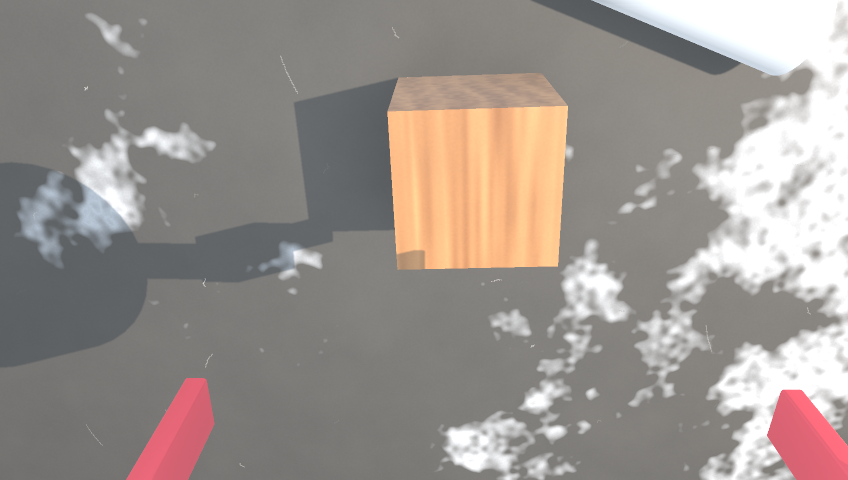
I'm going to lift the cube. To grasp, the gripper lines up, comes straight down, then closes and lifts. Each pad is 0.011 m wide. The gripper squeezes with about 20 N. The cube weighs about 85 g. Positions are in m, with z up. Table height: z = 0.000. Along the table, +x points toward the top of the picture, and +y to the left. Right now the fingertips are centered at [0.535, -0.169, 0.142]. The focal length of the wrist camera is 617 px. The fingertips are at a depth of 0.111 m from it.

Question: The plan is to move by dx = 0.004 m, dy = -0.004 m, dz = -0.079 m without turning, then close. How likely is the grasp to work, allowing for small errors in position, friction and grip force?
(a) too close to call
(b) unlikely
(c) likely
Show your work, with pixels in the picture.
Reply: Open fingertips: [313, 212] and [657, 217]
Their height above the table: 0.063 m
Way in: clear.
Between the pads: nothing. They close 0.011 m short of it.
Answer: b
